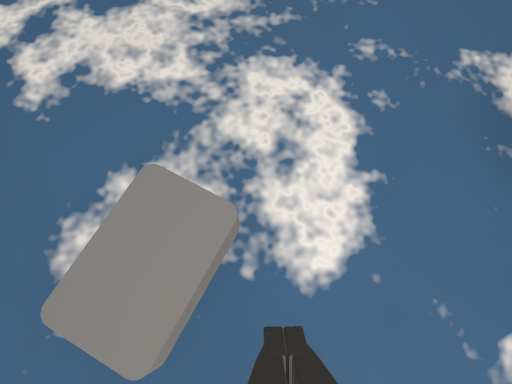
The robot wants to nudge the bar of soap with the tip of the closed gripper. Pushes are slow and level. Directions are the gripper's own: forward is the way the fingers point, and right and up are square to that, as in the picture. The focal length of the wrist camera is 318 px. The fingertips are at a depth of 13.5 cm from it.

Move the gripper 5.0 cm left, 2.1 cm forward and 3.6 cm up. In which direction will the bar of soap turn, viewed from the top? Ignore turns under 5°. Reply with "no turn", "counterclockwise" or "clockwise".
counterclockwise
